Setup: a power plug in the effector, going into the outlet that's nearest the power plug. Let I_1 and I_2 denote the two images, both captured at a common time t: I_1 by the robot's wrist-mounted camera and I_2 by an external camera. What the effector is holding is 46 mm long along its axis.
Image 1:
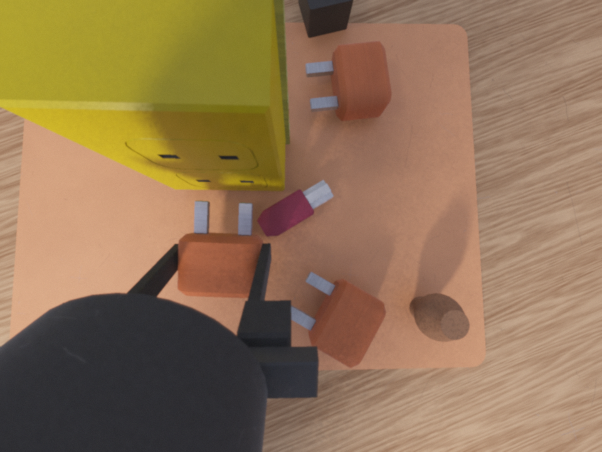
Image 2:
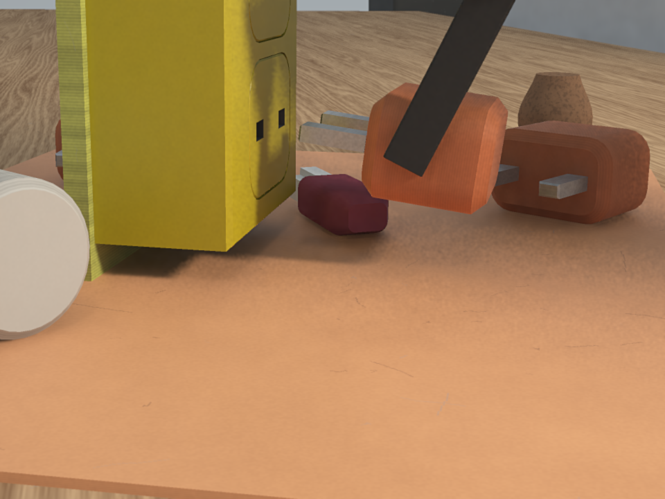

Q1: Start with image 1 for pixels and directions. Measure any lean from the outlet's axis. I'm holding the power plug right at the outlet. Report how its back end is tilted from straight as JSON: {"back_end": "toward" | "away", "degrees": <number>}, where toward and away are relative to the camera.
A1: {"back_end": "away", "degrees": 7}
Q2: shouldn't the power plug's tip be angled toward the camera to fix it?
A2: no
